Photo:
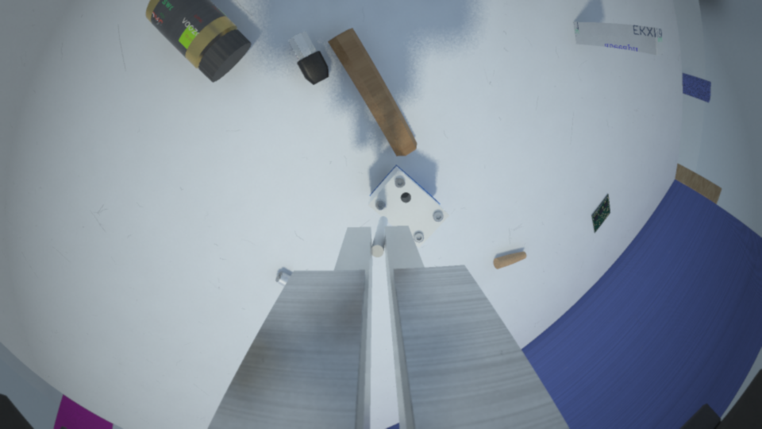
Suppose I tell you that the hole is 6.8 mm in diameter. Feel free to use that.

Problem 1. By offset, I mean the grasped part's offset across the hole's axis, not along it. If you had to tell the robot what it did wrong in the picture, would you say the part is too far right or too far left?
I'd say it's too far left.
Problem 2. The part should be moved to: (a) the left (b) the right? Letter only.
b
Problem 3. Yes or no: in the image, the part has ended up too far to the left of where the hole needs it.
Yes
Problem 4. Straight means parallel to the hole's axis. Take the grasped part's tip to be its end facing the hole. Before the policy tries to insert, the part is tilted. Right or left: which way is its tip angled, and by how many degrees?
Right, 2.6 degrees
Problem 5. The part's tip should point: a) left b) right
a
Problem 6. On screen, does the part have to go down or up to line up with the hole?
Up
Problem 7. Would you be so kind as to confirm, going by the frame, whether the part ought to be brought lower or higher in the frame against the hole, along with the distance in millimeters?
Higher, 12 mm
